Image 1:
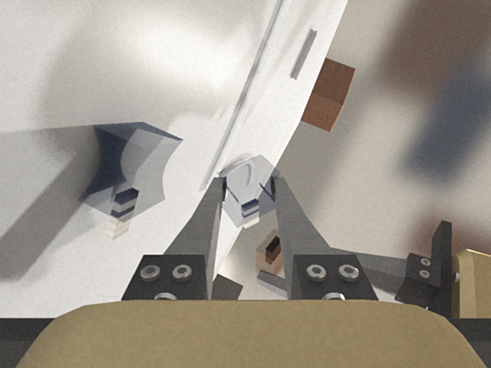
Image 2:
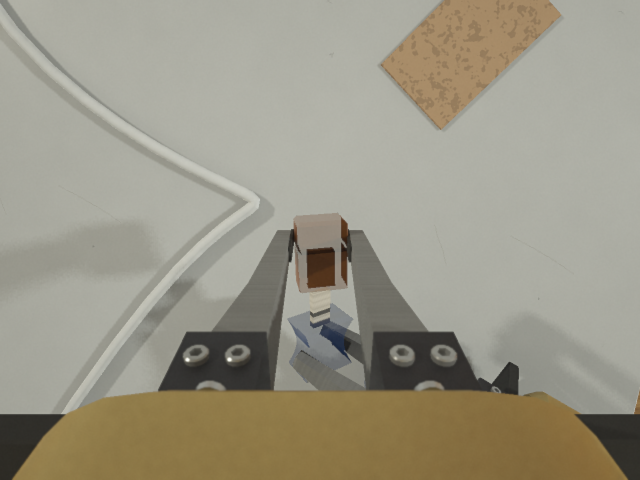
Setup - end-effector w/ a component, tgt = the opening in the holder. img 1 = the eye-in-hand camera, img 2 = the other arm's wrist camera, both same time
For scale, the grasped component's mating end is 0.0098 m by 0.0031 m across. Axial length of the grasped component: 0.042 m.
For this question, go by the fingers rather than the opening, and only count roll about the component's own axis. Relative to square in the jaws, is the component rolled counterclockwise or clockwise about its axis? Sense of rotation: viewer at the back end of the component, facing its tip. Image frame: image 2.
counterclockwise
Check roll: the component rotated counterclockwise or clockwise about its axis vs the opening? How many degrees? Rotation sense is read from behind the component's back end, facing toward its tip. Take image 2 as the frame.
22.2 degrees clockwise
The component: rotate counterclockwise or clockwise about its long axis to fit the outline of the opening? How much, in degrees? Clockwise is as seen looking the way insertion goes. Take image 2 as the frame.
22.2 degrees counterclockwise
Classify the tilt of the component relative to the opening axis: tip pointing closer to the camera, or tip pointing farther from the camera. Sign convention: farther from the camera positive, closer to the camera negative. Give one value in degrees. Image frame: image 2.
-2.2
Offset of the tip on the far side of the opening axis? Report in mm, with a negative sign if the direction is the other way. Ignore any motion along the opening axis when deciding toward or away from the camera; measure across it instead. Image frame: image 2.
16.0
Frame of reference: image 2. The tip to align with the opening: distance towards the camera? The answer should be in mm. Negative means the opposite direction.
16.0
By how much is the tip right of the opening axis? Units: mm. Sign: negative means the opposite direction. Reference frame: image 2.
-0.6
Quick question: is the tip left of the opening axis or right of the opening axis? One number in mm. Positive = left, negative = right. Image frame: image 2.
0.6
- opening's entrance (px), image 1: (274, 244)
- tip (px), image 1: (250, 223)
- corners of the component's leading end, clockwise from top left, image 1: (243, 225), (256, 218), (258, 222), (245, 228)
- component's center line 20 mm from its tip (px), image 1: (249, 201)
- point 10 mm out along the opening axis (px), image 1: (274, 235)
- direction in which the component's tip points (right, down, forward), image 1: [0.04, 0.71, 0.71]
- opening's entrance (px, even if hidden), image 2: (321, 284)
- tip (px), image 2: (320, 290)
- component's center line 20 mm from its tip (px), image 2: (320, 326)
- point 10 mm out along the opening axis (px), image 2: (321, 305)
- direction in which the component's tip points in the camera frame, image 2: [0.00, -0.93, -0.36]
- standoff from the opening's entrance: 10.8 mm
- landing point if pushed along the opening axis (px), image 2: (319, 269)
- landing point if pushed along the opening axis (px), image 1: (250, 233)
